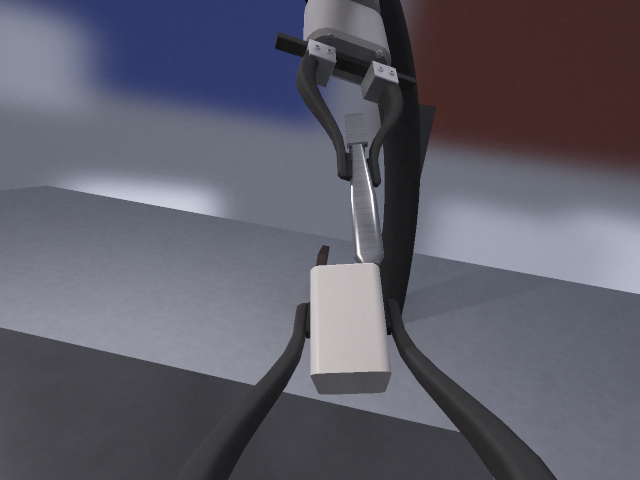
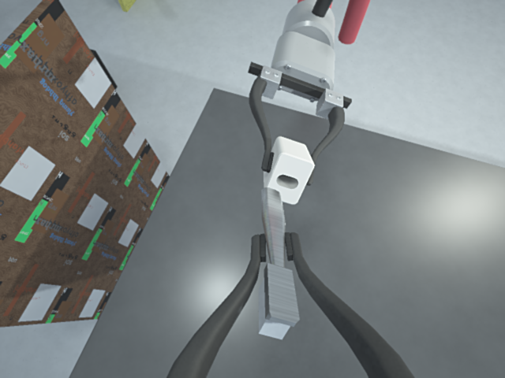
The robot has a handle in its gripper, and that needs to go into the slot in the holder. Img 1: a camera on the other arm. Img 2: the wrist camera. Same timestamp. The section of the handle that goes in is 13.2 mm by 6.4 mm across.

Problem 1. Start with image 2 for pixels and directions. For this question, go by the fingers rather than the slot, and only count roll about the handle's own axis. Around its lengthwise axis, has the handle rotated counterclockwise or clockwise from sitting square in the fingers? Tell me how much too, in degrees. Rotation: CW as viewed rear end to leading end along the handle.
clockwise, 25 degrees
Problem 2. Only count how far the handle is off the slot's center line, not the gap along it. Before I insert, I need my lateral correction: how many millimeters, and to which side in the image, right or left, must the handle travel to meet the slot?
12 mm, right
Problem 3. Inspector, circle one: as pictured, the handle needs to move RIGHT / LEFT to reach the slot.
Right
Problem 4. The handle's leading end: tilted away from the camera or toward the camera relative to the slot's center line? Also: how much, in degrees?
0 degrees
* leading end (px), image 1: [369, 265]
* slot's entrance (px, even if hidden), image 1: [346, 286]
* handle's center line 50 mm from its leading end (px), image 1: [360, 178]
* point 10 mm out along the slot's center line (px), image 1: [345, 264]
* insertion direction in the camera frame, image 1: [0.01, 0.84, -0.55]
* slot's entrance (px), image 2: [287, 181]
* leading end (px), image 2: [270, 190]
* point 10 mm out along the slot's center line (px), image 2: [288, 188]
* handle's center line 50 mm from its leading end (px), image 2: [274, 236]
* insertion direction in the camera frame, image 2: [0.02, -0.45, 0.89]
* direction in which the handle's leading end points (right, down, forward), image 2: [0.02, -0.44, 0.90]
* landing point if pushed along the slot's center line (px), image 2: [270, 183]
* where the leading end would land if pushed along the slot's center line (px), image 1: [372, 289]
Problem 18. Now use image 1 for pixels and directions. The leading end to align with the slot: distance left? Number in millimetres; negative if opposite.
10
